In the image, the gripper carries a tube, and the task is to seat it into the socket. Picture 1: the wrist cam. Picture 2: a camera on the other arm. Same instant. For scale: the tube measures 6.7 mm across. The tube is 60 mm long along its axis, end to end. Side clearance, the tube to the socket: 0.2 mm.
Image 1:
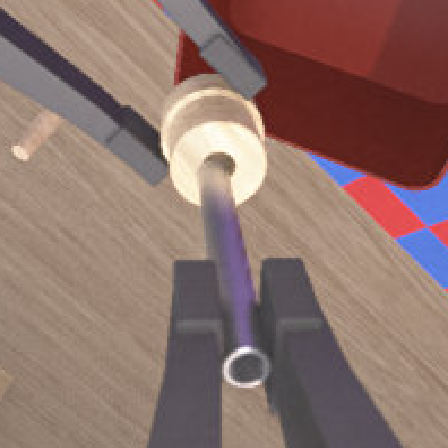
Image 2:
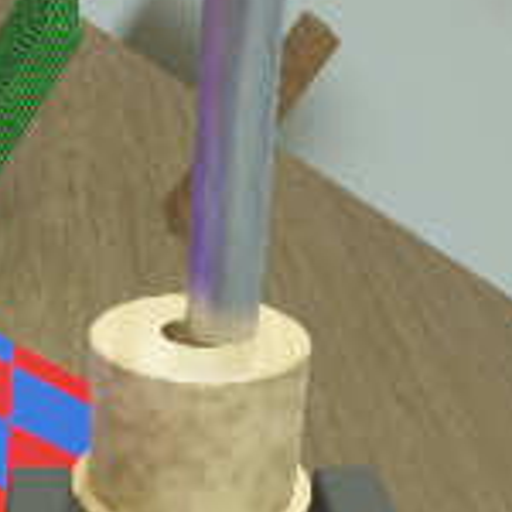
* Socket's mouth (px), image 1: (218, 167)
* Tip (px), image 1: (212, 174)
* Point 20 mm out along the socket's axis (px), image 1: (228, 214)
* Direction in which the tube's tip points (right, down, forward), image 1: [-0.04, -0.48, 0.88]
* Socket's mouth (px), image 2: (199, 332)
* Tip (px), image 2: (220, 330)
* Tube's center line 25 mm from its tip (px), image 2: (240, 49)
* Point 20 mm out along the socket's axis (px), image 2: (212, 112)
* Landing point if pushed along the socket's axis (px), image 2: (220, 331)
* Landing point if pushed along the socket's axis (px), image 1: (212, 173)
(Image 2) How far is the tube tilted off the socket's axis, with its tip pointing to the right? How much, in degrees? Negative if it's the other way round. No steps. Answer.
0
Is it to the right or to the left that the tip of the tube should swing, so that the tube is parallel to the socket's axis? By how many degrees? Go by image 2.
0°
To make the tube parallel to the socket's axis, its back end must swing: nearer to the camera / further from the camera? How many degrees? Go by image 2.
0°
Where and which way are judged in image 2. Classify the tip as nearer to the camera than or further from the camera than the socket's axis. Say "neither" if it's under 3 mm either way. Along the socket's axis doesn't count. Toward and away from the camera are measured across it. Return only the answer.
neither
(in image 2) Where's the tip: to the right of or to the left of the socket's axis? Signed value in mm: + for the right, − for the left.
2.0
